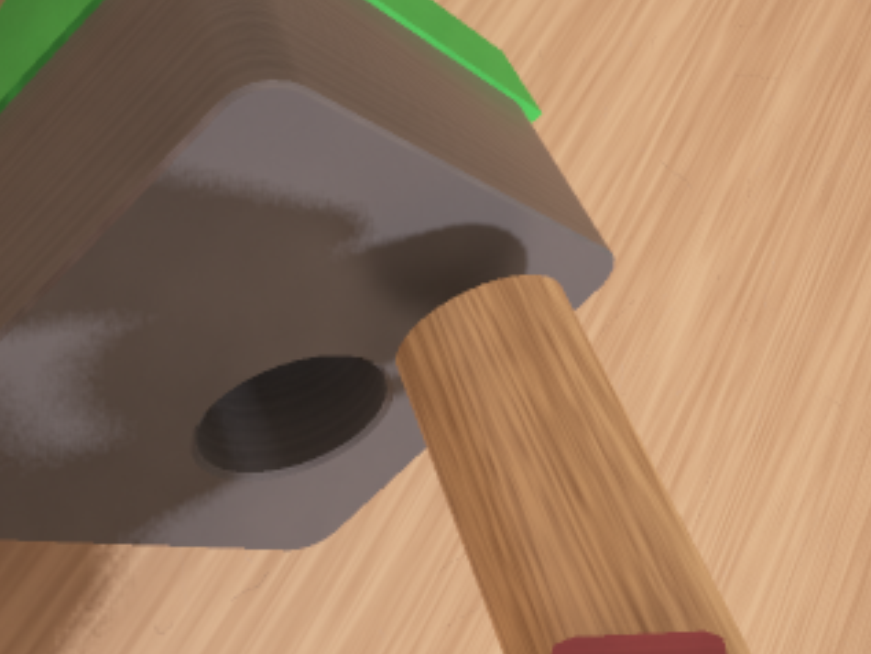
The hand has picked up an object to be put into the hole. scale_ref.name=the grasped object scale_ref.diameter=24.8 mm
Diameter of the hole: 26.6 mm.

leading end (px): (483, 329)
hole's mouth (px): (297, 420)
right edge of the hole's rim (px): (386, 383)
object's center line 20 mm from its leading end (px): (540, 459)
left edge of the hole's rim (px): (202, 459)
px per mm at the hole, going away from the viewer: 3.8
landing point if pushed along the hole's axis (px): (463, 286)
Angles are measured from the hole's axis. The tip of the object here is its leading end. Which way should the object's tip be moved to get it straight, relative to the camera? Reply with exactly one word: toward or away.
away
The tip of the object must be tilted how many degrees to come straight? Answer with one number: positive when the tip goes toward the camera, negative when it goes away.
-8°
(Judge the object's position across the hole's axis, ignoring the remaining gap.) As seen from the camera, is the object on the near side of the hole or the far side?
near
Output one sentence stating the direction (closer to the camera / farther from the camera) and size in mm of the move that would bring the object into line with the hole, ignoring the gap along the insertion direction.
Move it 15.7 mm farther from the camera.
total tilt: 8 deg
